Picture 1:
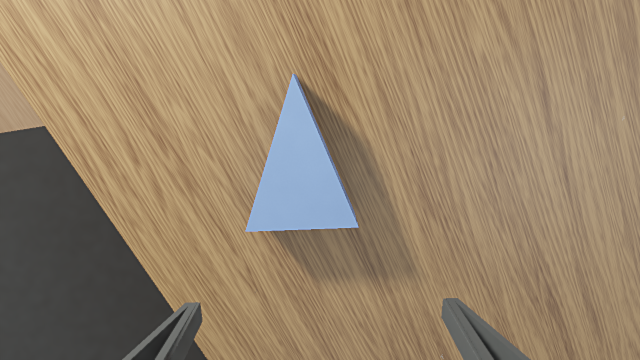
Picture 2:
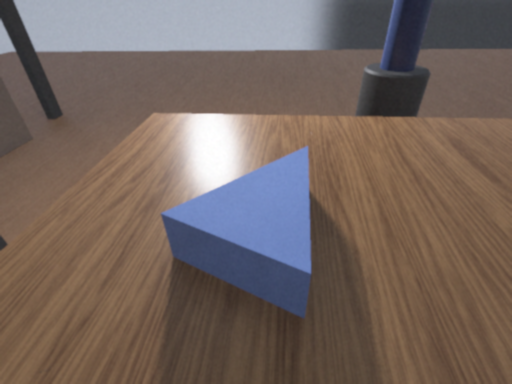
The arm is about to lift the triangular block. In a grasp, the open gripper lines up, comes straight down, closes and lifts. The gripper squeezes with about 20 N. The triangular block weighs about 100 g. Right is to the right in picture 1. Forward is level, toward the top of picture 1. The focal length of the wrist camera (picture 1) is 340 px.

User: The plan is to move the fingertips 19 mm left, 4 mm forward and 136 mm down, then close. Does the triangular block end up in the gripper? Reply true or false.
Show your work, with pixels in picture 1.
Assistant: Open fingertips: (239, 175) and (343, 173)
Their height above the table: 17 mm
Way in: clear.
The fingers overlap it by 13 mm from their tips.
Width at the pads: 50 mm
Once gripped, the pads press on it about 20° from head-on.
Weight: about 100 g
Center of mass: (300, 175), 1 mm horizontally from the middle of where it's gripped
The pads can hold that.
Answer: true
